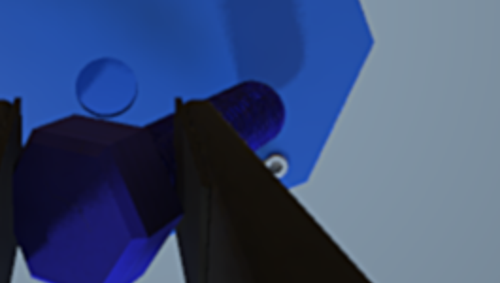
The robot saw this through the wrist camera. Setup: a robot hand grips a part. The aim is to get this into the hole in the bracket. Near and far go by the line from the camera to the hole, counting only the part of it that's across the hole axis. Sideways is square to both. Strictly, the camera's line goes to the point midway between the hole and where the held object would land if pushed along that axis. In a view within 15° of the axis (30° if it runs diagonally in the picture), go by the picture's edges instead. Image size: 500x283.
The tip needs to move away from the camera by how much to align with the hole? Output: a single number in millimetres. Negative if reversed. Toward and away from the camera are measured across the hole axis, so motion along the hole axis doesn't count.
-12
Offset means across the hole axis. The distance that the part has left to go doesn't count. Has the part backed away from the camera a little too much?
Yes
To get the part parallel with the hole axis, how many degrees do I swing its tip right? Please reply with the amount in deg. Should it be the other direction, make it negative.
-30
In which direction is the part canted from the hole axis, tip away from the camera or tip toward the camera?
Away
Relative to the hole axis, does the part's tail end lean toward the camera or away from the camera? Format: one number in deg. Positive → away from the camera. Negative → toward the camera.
-18
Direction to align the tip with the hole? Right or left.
Left
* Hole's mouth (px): (106, 88)
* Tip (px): (256, 111)
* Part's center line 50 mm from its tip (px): (110, 191)
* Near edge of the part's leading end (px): (248, 81)
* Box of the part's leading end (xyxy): [227, 80, 286, 141]
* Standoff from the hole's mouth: 10 mm
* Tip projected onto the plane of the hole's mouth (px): (244, 95)
